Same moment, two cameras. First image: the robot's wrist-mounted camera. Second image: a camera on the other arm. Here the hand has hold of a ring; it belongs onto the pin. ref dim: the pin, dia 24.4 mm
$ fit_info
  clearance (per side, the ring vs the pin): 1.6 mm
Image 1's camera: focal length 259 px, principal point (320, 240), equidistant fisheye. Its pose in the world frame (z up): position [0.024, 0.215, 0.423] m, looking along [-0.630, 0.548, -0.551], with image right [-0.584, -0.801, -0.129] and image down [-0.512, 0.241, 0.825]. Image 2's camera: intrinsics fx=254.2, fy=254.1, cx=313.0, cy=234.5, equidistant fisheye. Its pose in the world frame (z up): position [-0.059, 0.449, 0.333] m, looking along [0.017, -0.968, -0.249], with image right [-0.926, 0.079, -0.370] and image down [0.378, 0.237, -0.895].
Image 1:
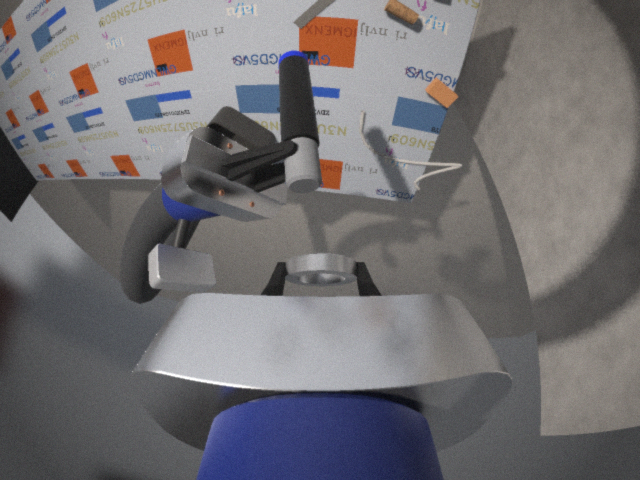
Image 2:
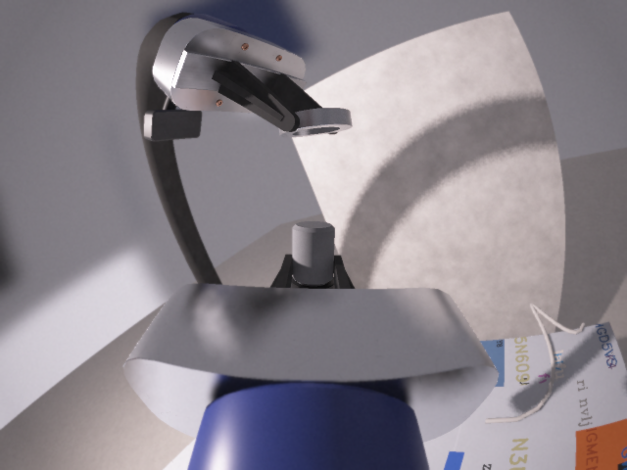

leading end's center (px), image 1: (321, 264)
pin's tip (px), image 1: (304, 186)
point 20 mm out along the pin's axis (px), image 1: (307, 214)
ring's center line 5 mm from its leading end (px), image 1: (321, 272)
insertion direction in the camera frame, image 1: [-0.11, -0.96, 0.26]
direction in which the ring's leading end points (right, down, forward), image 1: [0.00, -0.93, 0.37]
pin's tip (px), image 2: (313, 224)
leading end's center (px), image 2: (316, 131)
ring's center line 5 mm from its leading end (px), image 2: (315, 123)
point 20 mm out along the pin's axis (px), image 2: (314, 189)
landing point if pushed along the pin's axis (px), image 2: (314, 222)
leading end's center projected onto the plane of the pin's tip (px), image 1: (312, 183)
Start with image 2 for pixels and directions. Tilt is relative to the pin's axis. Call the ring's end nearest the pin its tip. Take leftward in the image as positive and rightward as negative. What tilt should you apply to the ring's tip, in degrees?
9°
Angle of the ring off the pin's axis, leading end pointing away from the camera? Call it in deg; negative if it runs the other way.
2
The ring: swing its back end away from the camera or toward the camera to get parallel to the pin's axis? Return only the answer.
away
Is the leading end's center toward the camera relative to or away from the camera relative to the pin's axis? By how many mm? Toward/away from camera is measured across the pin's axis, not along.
away, 5.9 mm
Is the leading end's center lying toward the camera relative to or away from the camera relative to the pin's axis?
away
